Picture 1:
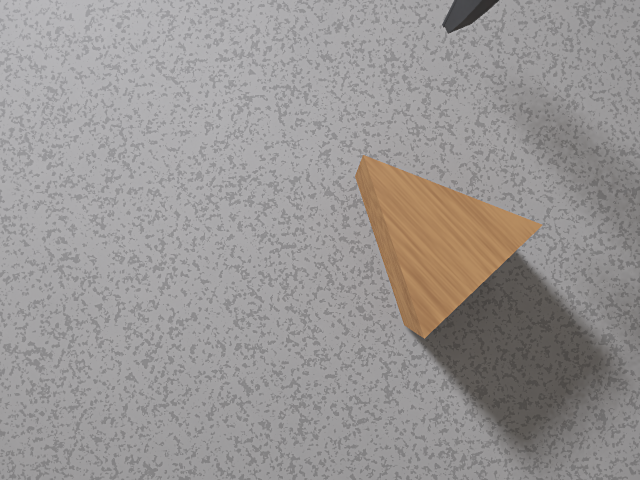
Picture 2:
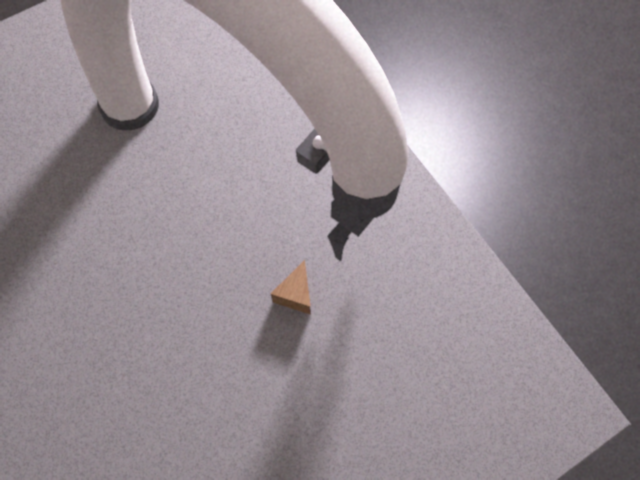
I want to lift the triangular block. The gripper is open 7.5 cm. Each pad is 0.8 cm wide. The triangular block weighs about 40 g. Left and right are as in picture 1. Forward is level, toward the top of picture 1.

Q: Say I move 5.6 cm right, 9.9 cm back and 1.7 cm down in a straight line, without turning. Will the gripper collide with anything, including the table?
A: No
